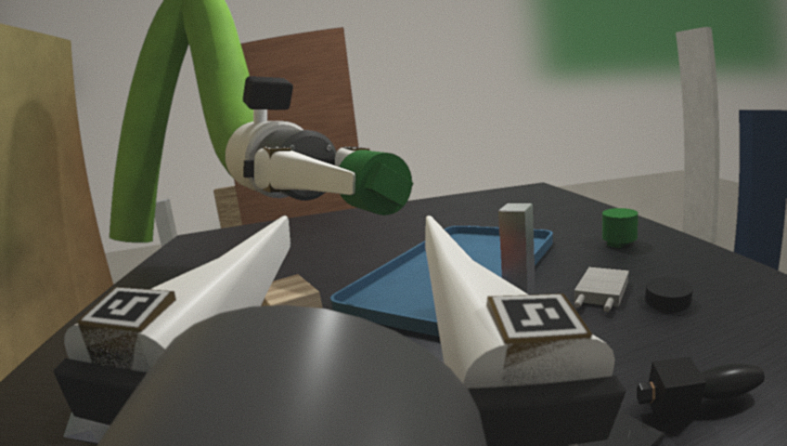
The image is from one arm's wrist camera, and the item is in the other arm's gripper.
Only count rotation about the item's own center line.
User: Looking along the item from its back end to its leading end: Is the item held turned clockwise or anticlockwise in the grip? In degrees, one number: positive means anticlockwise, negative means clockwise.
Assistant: 26

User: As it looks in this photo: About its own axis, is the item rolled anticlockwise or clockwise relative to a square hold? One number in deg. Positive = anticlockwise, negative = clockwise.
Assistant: -26
